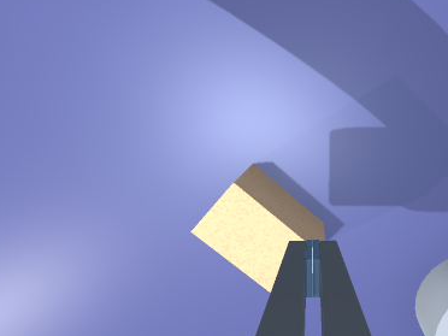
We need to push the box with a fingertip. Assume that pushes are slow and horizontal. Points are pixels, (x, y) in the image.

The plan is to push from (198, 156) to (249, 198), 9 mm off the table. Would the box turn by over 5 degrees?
No
